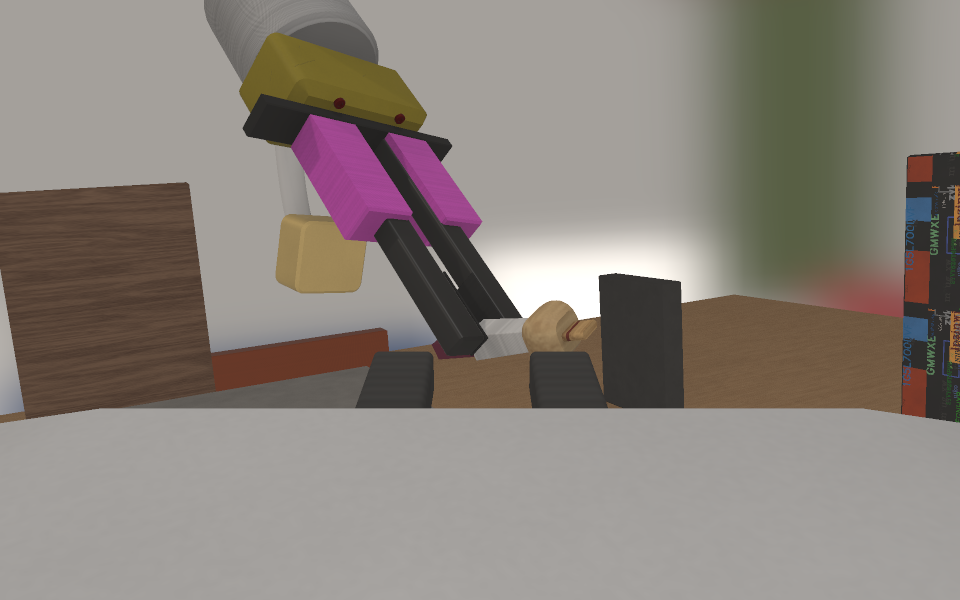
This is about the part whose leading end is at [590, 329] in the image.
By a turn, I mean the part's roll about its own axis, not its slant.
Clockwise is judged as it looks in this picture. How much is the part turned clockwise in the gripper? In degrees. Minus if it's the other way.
-28.7

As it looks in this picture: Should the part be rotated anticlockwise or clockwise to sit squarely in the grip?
clockwise

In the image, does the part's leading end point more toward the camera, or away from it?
toward

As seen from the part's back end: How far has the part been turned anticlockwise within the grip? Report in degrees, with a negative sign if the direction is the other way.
-28.7
